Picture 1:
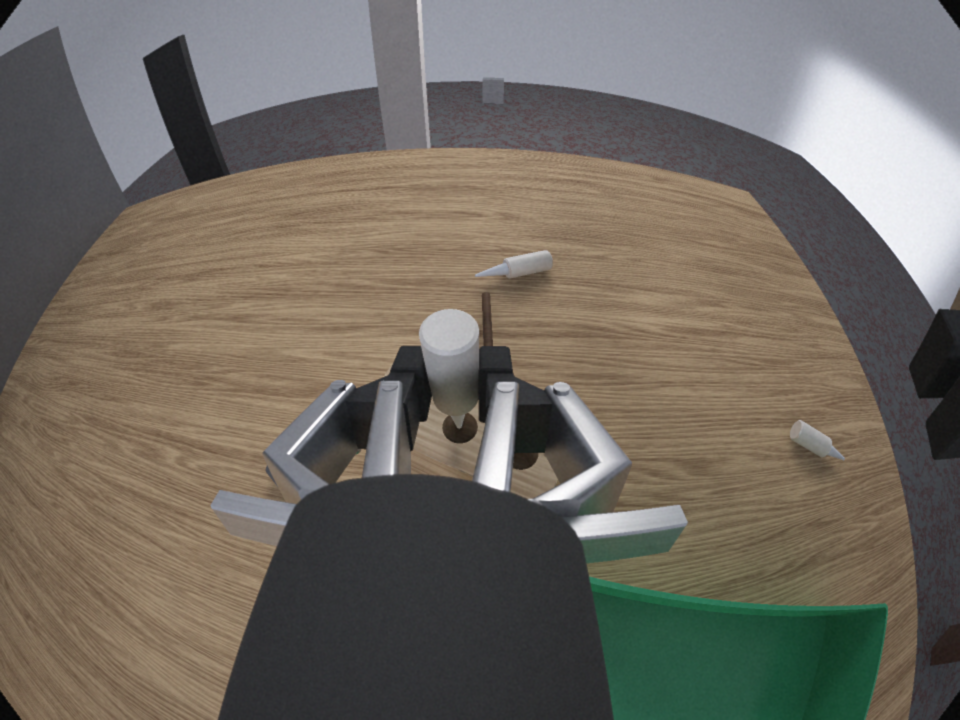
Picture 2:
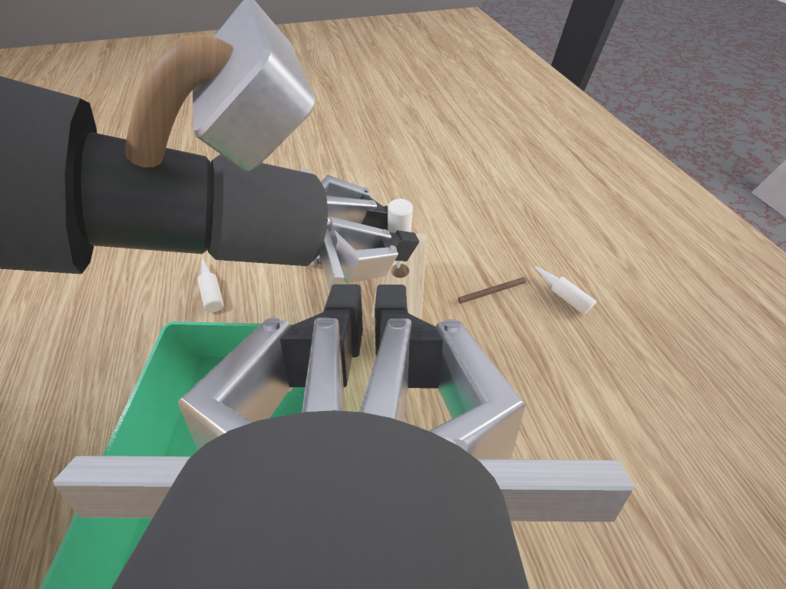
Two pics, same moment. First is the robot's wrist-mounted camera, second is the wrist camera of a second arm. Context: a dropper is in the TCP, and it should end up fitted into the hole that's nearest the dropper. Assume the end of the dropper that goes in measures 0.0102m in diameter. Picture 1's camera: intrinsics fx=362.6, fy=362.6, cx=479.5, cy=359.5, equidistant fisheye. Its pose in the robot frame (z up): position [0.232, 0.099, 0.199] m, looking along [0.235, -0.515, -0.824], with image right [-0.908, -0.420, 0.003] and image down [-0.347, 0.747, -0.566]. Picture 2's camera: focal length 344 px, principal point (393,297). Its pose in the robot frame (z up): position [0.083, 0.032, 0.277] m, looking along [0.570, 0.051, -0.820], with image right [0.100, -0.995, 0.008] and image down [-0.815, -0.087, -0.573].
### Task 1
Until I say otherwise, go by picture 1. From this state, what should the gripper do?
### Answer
It's lined up and straight, so slide it straight in.
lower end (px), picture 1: (459,426)
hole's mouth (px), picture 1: (459,427)
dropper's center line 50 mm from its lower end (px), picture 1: (451,358)
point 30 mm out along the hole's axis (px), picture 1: (456,393)
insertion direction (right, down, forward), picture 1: [0.00, 0.57, 0.82]
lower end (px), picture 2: (398,267)
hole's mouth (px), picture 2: (400,270)
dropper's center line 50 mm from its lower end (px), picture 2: (399,221)
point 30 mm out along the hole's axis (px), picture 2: (400,245)
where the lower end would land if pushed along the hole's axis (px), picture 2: (398,271)
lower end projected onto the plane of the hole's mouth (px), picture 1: (459,430)
